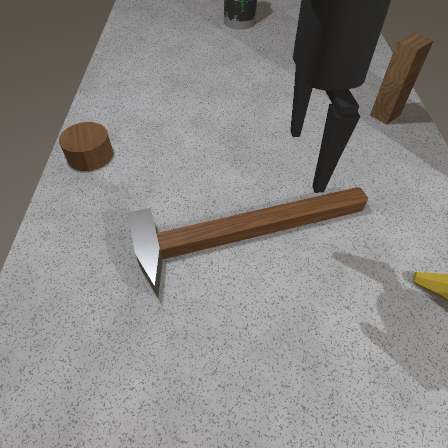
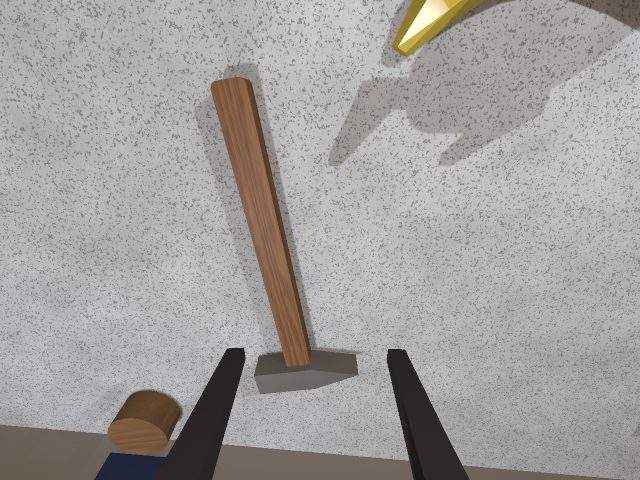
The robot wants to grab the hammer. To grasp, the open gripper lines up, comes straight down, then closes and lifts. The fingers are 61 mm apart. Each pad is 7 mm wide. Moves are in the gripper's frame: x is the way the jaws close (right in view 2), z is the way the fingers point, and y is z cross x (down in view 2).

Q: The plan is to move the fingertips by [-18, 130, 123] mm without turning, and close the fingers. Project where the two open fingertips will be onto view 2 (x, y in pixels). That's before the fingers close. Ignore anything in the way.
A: [269, 355] and [332, 356]

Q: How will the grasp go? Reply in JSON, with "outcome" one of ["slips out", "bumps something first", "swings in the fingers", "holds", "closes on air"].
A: {"outcome": "holds"}

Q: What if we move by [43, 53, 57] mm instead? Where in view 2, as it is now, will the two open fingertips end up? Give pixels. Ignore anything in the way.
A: [337, 348] and [428, 348]

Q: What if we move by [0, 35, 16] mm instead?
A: [259, 380] and [375, 380]

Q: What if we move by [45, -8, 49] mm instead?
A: [343, 277] and [452, 277]

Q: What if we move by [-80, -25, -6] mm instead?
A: [24, 312] and [184, 313]

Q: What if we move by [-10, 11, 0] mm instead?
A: [225, 370] and [362, 371]

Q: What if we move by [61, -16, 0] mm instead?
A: [391, 324] and [543, 325]

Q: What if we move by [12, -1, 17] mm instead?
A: [277, 324] and [404, 325]
